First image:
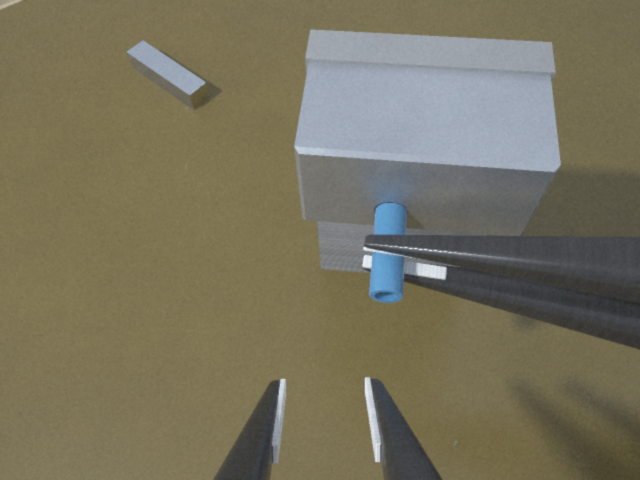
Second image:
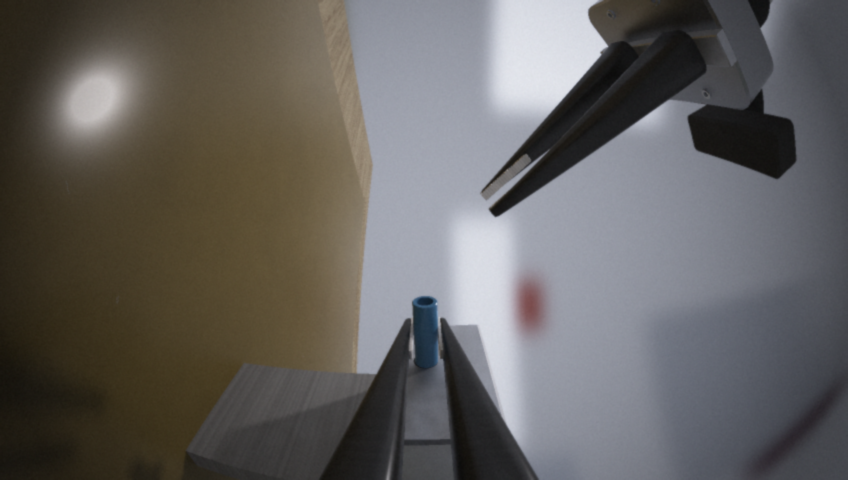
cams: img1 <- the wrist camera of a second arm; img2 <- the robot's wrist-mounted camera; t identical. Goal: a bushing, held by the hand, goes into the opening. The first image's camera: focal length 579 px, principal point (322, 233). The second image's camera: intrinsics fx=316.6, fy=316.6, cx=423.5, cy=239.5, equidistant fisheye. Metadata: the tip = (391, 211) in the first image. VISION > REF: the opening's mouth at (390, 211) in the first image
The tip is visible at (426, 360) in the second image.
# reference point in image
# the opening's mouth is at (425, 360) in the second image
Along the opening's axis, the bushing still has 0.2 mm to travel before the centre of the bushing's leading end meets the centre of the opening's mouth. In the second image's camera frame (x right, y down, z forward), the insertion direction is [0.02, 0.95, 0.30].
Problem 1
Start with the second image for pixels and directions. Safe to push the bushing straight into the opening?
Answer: Yes. It's lined up and straight, so guide it straight in.
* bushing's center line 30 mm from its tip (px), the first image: (386, 295)
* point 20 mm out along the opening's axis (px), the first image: (387, 265)
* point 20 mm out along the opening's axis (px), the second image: (424, 323)
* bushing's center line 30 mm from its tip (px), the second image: (424, 301)
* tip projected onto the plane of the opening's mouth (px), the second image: (426, 360)
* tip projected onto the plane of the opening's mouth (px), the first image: (391, 210)
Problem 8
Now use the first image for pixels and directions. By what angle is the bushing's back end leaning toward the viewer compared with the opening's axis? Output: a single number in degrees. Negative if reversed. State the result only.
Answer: -0.3
